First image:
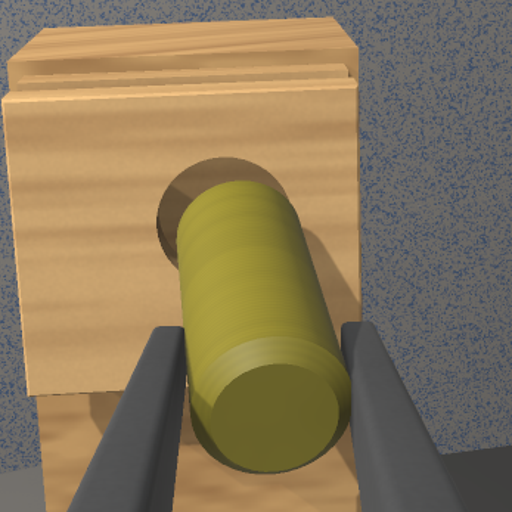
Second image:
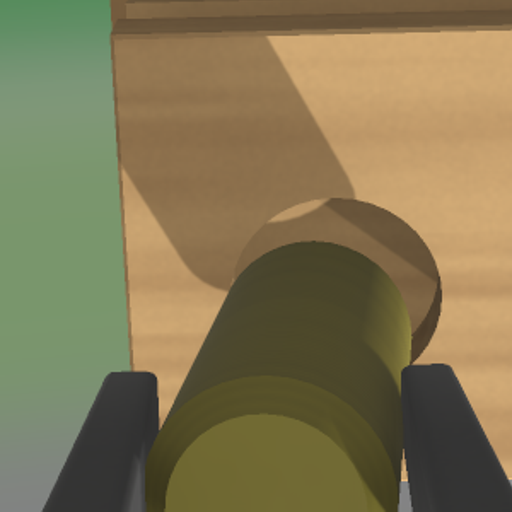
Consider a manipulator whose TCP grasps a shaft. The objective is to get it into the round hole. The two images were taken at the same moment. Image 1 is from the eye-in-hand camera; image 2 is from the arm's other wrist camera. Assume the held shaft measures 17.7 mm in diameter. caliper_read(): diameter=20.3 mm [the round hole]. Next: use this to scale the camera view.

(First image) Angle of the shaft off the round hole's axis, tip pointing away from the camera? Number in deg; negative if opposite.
-9

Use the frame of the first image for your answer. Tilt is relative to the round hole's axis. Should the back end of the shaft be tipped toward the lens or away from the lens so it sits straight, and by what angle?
Toward the lens, 9°

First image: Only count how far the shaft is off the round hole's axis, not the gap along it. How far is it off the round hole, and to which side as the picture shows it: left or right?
1.9 mm to the right

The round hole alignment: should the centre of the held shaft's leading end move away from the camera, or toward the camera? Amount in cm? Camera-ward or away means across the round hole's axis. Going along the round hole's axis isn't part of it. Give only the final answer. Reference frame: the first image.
0.06 cm away
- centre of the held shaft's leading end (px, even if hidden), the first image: (238, 231)
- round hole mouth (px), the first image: (224, 223)
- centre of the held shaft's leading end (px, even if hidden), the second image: (316, 329)
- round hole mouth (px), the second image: (336, 297)
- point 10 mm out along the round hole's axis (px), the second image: (336, 342)
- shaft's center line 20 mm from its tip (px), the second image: (297, 399)
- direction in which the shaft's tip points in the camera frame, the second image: [0.09, -0.11, 0.99]
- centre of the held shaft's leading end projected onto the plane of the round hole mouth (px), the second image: (317, 303)
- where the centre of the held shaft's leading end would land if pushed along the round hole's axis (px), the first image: (237, 218)
